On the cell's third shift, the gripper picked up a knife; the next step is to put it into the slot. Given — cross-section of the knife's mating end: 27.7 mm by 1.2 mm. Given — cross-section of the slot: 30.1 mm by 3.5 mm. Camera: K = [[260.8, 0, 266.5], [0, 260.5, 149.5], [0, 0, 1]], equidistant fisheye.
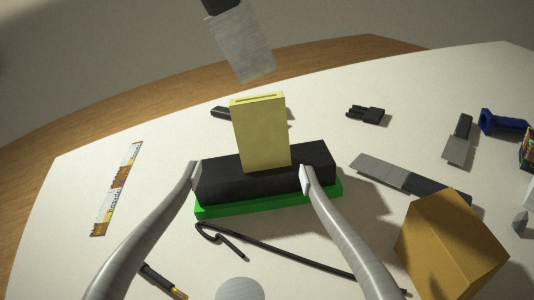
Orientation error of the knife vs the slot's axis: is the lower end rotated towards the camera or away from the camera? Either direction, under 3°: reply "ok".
Away

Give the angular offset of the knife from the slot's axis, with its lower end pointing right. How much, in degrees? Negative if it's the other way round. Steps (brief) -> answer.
Lower end at (260, 76)
50 mm back along its center line: (230, 17)
If it were straight, that would be at (249, 5)
The difference has a component of 20.0 px left
At about 1.65 px/mm, that's 20.0 / 1.65 = 12.1 mm
Its tail end leans asin(12.1 / 50) = 14° that way, so its lower end points right
Answer: 14

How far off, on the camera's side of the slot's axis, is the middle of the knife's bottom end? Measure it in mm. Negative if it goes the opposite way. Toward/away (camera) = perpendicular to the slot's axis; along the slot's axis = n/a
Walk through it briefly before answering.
Lower end at (260, 76), slot at (256, 98)
Gap along the axis ≈ 15.8 mm
Pushed straight in, it lands at (263, 96)
Its miss has a component of 0.1 px away from the camera
Scale that way ≈ 0.52 px/mm
Offset = 0.1 / 0.52 = 0.2 mm
Answer: -0.2

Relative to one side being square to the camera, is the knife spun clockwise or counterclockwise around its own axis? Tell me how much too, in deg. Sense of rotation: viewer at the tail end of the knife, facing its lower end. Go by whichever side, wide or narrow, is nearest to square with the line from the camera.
2° clockwise
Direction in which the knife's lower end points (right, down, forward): [0.33, 0.51, 0.80]
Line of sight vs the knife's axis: 52°
